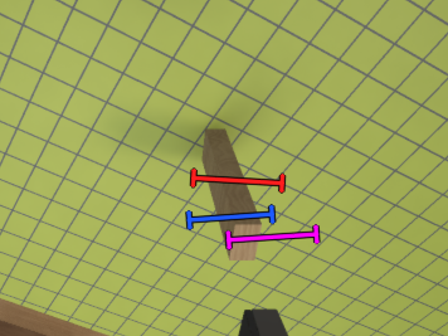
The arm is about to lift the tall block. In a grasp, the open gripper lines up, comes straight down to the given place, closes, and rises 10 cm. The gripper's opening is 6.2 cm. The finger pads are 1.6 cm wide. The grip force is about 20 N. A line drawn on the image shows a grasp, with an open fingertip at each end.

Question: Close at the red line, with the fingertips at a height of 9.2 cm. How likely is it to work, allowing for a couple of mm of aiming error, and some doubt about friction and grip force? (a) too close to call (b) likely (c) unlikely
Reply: c
